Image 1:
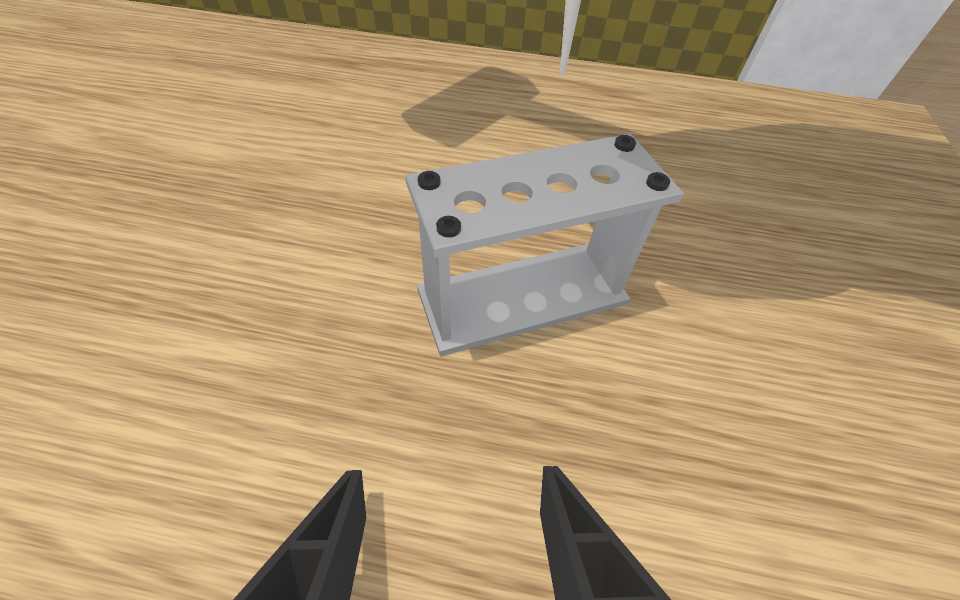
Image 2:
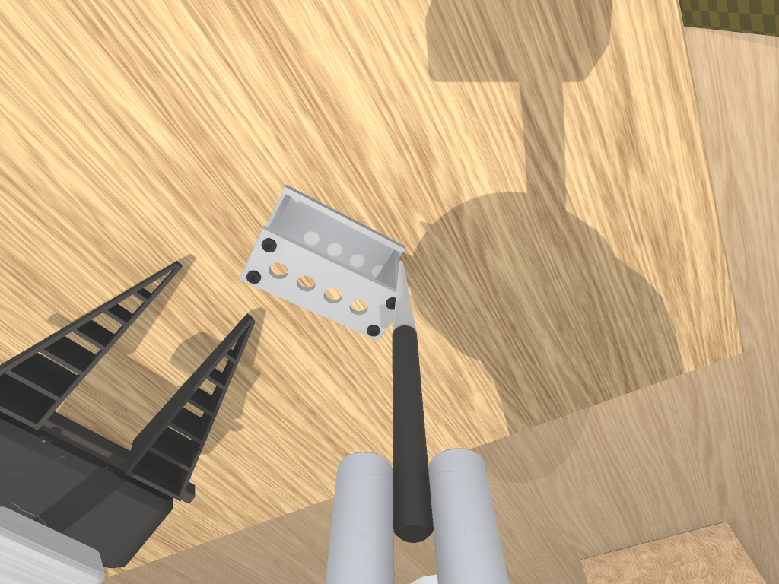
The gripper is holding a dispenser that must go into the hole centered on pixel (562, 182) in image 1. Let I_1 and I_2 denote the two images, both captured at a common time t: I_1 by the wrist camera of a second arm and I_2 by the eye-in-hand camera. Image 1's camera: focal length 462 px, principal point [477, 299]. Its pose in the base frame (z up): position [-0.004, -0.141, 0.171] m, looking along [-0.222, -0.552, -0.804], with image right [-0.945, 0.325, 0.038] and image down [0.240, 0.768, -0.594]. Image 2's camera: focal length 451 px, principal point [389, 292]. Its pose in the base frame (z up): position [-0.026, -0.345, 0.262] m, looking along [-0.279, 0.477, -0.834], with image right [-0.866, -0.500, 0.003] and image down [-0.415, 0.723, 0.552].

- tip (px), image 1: [562, 74]
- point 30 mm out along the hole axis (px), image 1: [586, 78]
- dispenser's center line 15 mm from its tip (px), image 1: [570, 22]
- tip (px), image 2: [401, 262]
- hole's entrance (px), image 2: [332, 295]
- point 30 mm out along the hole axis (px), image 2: [325, 336]
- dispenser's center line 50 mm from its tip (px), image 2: [404, 333]
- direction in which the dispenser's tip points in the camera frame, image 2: [0.00, -0.52, 0.86]
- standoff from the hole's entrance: 10 mm
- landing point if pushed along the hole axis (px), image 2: [400, 250]
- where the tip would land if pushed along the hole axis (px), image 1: [556, 105]
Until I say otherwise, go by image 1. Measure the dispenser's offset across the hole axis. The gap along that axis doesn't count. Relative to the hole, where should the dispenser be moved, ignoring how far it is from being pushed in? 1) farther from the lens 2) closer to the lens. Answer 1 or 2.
2
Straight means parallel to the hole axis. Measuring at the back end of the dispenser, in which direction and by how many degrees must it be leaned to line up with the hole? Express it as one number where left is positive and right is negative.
-2°
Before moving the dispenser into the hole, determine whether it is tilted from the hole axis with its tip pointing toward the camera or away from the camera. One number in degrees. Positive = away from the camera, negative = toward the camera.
-1
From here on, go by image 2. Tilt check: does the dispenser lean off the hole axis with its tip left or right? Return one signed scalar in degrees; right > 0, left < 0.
0
